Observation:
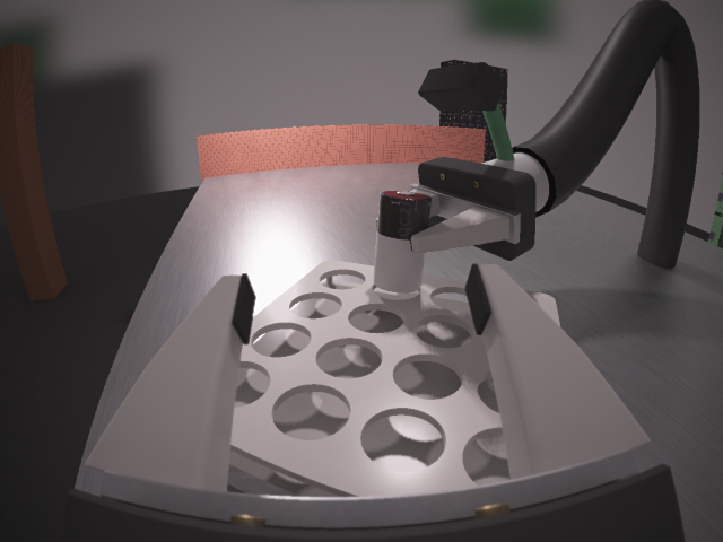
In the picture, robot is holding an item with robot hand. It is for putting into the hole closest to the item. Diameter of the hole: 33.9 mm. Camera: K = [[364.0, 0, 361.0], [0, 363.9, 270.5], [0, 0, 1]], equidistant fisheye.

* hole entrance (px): [396, 288]
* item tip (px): [397, 283]
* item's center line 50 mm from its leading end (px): [404, 211]
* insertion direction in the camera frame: [0.00, 0.91, 0.41]
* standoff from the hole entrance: 3.9 mm
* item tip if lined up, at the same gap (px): [396, 283]
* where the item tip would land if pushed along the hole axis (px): [396, 288]
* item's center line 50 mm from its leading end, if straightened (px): [399, 212]
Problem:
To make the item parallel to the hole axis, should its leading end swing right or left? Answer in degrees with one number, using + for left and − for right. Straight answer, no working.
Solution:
-3
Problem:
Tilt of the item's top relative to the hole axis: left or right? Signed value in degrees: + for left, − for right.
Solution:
-3
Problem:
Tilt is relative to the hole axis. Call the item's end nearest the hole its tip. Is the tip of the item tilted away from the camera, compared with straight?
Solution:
No
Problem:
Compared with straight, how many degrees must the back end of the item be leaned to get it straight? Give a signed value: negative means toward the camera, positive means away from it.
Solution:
-3°
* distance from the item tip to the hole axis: 0.3 mm
